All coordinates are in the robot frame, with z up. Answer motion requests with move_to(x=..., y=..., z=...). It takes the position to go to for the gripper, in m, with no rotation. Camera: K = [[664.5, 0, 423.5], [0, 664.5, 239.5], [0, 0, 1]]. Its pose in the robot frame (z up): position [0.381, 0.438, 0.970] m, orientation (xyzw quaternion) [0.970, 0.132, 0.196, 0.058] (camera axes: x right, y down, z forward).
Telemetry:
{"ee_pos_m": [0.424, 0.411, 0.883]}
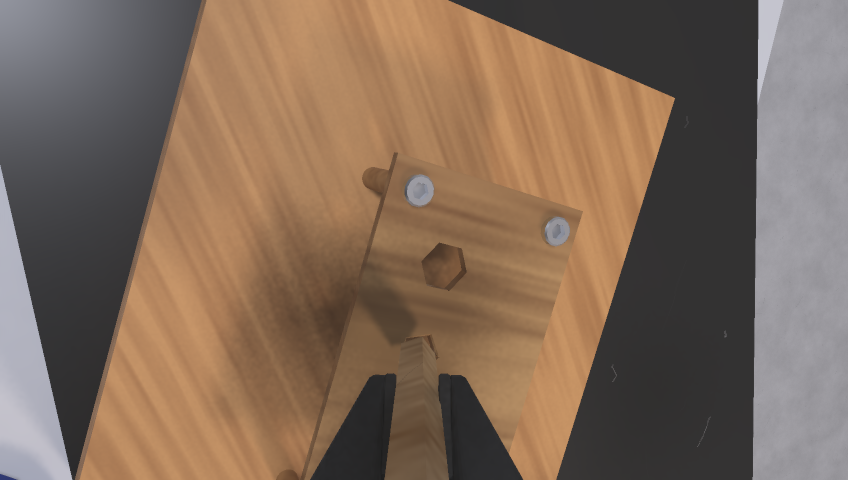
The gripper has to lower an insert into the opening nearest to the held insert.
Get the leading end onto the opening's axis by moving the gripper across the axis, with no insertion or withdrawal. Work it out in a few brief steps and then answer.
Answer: Now at [0.424, 0.411, 0.883]
Move by [0.002, -0.001, 0.000]
x: 0.424 + 0.002 = 0.426
y: 0.411 - 0.001 = 0.410
z: 0.883 + 0.000 = 0.883
So: move_to(x=0.426, y=0.410, z=0.883)
